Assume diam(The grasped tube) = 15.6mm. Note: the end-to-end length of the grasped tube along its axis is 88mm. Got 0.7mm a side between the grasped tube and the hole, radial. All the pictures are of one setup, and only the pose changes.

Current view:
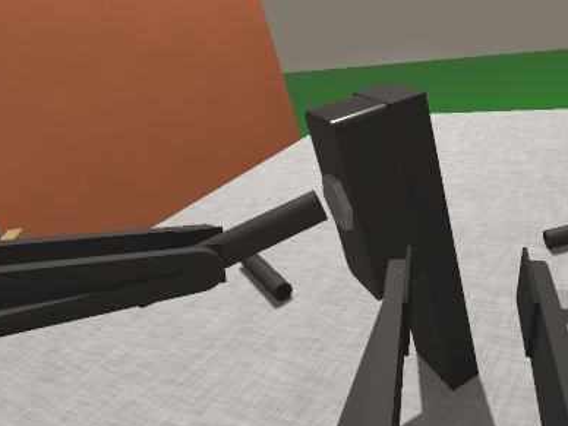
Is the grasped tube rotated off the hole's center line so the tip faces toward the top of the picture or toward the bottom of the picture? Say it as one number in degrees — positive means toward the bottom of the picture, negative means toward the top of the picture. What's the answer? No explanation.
-4
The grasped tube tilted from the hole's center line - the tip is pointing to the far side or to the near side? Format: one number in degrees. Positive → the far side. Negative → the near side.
-16
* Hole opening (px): x=333, y=203
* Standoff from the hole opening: 6.5 mm

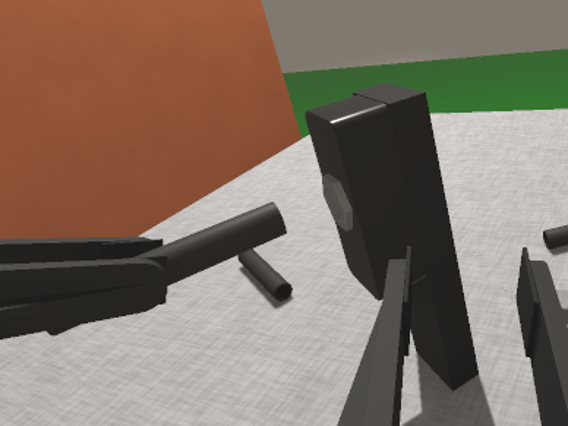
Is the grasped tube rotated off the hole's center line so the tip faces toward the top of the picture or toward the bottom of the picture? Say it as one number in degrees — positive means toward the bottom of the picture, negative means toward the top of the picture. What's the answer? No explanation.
-1
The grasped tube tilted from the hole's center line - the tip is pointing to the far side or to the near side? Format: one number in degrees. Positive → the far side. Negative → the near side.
3
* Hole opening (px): x=333, y=203
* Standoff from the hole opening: 27.3 mm

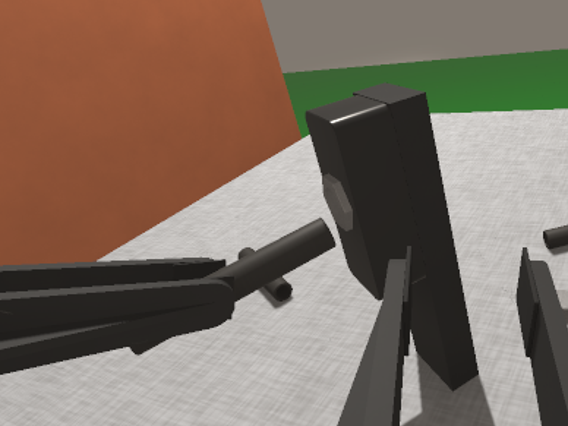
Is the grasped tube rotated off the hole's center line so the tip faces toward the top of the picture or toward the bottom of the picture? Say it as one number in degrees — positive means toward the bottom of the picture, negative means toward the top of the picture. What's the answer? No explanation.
-5
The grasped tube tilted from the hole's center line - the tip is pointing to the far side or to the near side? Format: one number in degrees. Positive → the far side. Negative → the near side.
-2
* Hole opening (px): x=333, y=203
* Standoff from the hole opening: 8.7 mm

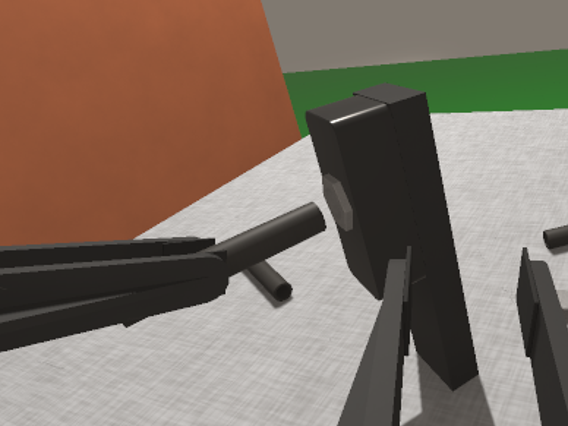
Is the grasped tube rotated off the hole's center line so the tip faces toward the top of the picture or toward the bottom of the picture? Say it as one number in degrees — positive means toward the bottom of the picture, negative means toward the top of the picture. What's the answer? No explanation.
-3
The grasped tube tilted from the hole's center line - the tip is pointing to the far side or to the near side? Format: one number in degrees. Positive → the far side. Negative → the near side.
6
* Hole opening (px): x=333, y=203
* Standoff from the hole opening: 8.4 mm

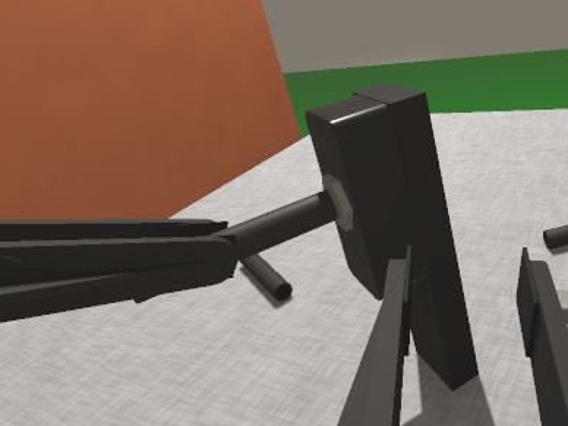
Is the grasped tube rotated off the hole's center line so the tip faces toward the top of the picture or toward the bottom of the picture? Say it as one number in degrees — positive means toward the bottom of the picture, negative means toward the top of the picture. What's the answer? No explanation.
0
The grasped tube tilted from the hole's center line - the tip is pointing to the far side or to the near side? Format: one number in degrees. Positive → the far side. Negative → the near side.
0
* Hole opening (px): x=333, y=203
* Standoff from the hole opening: 1.6 mm
